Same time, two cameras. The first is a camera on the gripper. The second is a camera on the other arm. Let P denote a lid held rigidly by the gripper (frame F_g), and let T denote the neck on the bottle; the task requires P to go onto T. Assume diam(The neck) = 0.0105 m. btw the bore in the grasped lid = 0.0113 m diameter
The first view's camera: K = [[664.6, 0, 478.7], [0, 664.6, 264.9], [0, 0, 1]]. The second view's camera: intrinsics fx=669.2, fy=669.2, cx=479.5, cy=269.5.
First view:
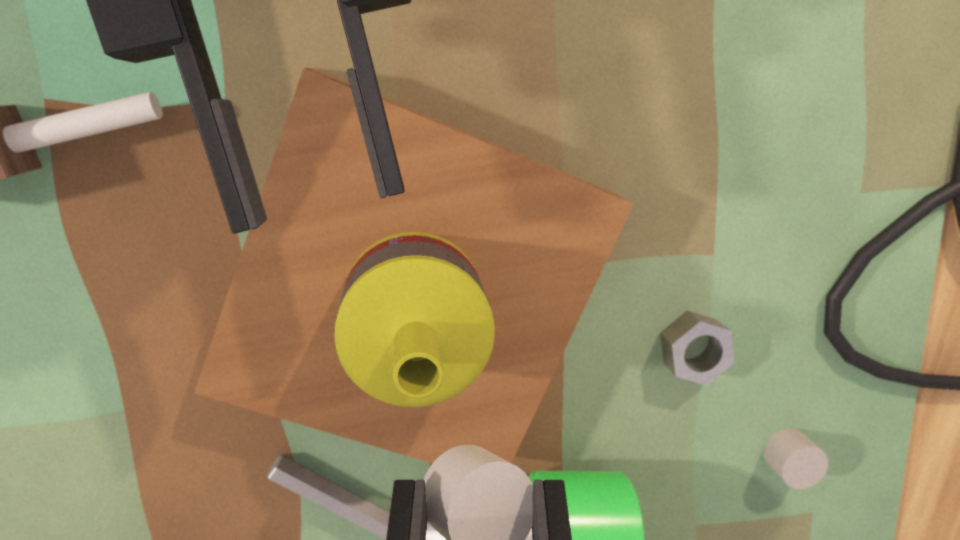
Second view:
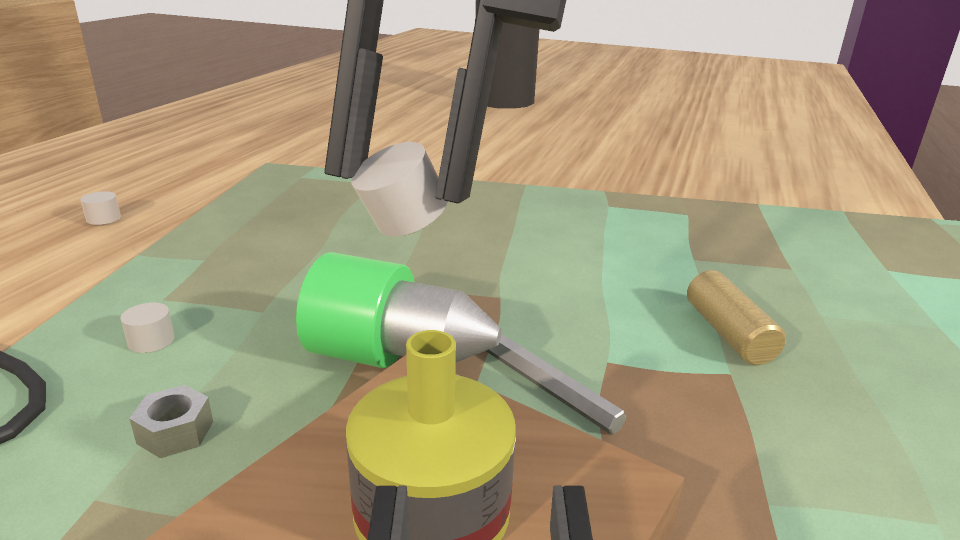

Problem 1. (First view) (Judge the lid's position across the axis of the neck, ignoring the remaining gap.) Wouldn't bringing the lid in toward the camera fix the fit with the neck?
Yes
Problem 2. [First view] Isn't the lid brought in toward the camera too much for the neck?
No
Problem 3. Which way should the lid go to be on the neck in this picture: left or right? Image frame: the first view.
left
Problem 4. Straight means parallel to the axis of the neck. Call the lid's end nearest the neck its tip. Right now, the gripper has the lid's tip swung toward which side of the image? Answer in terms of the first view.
Left
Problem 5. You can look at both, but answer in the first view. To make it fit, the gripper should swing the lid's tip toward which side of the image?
Right
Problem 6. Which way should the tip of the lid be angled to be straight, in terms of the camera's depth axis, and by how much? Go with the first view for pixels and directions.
Toward the camera, 15°
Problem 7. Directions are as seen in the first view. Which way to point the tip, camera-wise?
Toward the camera.
